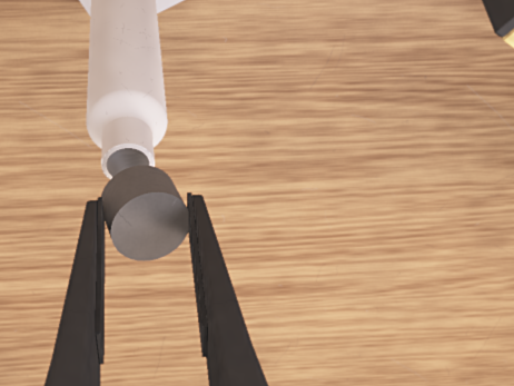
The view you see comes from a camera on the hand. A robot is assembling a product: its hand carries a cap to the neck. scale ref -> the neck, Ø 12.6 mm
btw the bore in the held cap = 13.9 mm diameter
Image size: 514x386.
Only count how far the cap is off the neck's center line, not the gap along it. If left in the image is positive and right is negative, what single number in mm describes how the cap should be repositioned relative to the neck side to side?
+2 mm
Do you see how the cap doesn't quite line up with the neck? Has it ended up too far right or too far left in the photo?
It's ended up too far right.
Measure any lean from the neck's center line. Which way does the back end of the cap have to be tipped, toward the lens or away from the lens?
Away from the lens
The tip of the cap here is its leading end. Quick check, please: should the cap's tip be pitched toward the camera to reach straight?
Yes
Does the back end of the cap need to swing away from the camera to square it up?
Yes
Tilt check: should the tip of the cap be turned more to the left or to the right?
right
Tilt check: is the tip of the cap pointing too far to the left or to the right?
left
